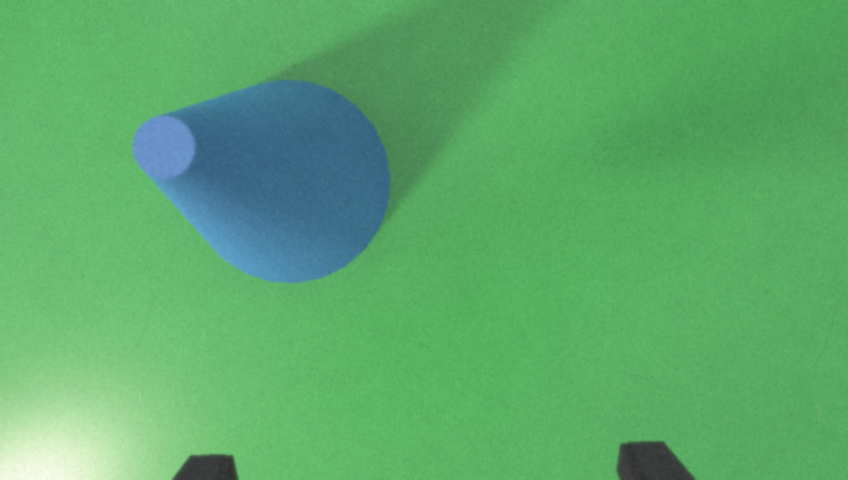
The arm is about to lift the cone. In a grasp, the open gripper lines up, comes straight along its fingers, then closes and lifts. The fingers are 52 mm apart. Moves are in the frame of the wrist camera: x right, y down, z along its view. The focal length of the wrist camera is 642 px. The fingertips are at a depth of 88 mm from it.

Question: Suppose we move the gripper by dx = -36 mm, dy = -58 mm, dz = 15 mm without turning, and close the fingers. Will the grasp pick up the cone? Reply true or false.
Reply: false

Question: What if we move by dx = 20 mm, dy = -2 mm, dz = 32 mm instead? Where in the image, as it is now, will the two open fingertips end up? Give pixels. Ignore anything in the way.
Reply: [392, 396] and [671, 387]

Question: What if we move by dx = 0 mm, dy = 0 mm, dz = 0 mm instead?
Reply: [239, 467] and [619, 455]

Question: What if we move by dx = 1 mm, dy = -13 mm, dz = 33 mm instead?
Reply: [291, 336] and [567, 328]

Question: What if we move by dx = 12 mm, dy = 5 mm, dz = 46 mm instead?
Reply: [360, 410] and [609, 402]

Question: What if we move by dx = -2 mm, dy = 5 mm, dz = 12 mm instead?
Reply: [248, 471] and [584, 461]
